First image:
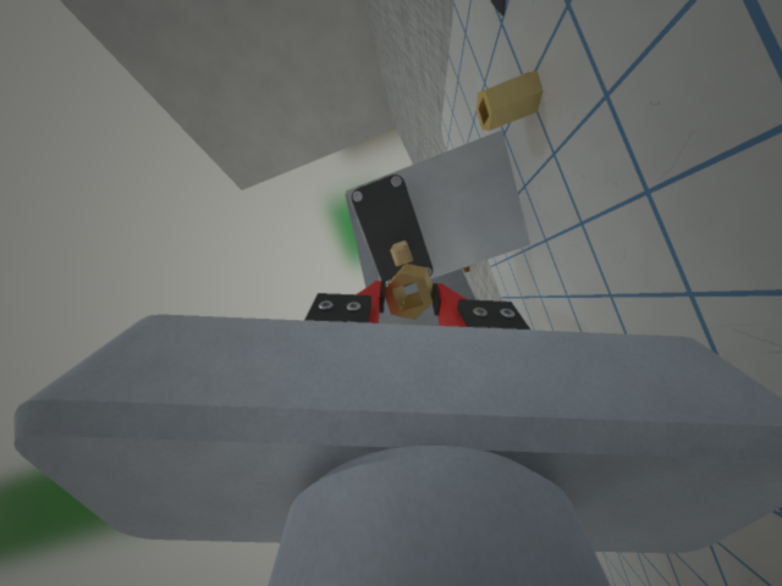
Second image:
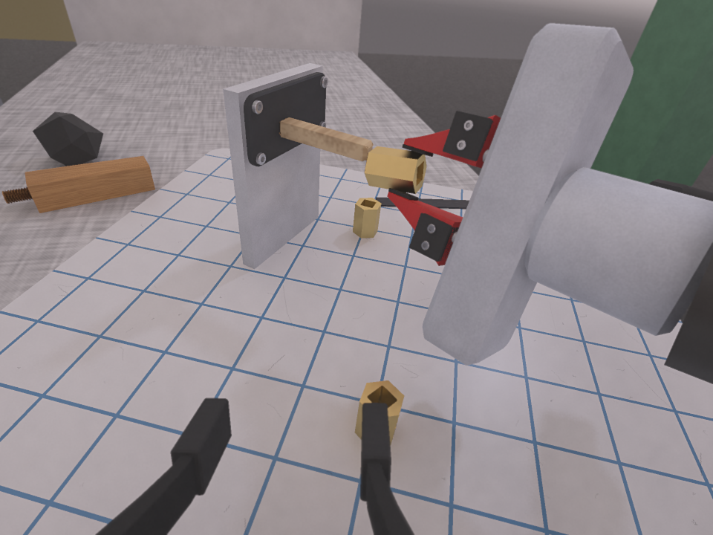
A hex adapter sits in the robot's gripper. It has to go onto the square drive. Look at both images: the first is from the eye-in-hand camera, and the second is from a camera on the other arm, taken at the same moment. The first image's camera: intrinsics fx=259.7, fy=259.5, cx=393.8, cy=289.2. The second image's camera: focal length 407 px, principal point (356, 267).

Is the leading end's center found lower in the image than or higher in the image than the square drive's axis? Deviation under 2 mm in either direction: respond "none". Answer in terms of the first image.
Lower
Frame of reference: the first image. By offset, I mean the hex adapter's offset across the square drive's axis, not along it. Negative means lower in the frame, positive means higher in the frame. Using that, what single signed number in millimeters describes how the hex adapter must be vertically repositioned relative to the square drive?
+12.8 mm
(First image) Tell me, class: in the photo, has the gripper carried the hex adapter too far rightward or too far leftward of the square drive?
It has carried it too far rightward.
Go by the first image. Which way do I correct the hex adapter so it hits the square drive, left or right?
left
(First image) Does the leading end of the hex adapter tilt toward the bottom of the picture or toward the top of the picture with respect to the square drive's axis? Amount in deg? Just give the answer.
Up, 2 deg
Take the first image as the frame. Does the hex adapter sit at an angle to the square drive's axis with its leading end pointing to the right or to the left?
Right
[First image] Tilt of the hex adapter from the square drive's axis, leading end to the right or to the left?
Right
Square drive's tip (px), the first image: (401, 255)
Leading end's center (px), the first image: (412, 283)
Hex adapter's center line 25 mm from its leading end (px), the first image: (407, 296)
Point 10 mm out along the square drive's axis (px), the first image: (401, 257)
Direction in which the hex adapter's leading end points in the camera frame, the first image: [0.15, -0.24, 0.96]
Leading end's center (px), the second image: (372, 166)
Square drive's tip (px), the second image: (370, 151)
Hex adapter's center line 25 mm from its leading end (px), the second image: (418, 173)
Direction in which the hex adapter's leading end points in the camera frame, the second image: [-0.89, -0.24, 0.38]
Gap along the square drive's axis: 8.4 mm
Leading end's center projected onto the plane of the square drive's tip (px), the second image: (358, 161)
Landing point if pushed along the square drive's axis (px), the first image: (411, 279)
